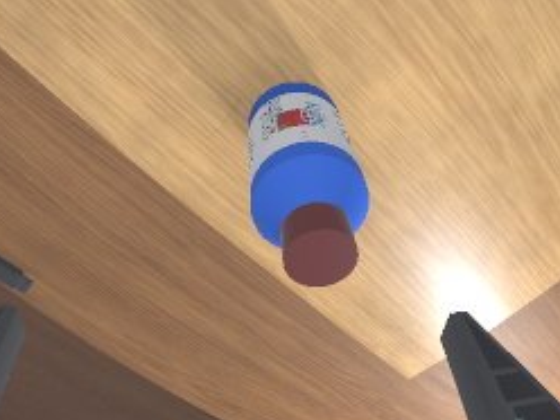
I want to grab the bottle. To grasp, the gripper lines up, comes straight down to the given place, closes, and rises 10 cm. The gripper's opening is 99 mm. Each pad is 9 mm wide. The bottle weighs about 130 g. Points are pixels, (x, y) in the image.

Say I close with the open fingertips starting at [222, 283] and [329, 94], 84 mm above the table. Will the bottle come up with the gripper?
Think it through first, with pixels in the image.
Way in: clear.
The fingers overlap it by 9 mm from their tips.
They meet a corner or a slope.
That's too steep for friction to hold.
Answer: No.
